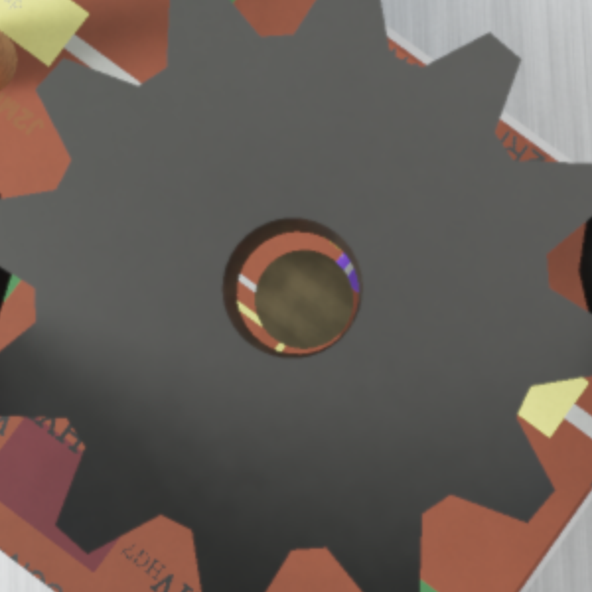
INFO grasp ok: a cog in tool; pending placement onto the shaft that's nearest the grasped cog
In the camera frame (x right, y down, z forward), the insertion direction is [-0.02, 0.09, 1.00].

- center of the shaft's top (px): (304, 299)
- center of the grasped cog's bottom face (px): (298, 292)
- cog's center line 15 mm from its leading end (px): (293, 288)
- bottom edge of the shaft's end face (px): (303, 348)
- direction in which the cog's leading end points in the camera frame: [-0.02, 0.09, 1.00]
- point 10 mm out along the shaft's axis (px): (301, 297)

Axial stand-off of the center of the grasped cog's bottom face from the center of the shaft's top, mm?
Hard to tell when looking along the axis: about 1 to 15 mm. A look from the side would help.
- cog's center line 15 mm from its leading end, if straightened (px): (293, 288)
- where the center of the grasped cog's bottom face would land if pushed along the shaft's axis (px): (298, 293)

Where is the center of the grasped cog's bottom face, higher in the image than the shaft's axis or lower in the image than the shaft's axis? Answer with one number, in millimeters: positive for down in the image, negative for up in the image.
-0.6
